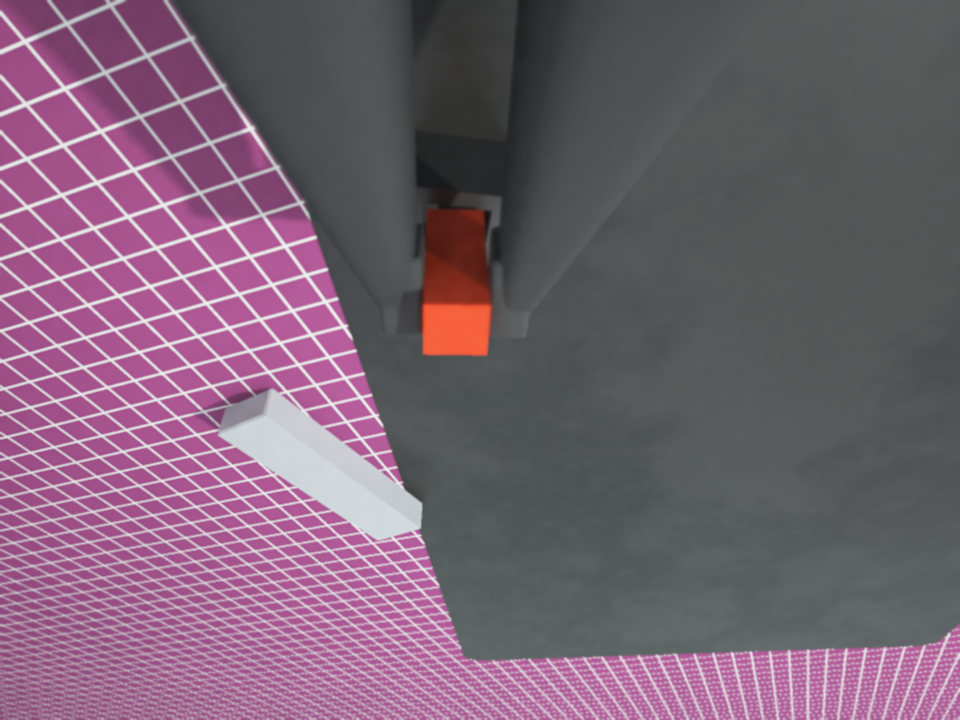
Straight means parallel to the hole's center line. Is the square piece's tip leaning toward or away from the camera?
It's leaning away from the camera.
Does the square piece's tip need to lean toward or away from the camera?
It needs to lean toward the camera.
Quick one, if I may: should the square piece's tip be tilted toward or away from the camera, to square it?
Toward
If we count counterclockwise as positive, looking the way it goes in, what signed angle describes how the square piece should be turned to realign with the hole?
-5°
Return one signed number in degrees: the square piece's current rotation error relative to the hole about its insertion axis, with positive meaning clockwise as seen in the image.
-5
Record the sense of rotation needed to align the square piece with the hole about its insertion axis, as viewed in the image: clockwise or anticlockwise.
clockwise
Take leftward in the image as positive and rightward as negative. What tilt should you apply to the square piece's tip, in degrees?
-2°
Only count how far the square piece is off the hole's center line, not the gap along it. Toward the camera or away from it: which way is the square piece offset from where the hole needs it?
Toward
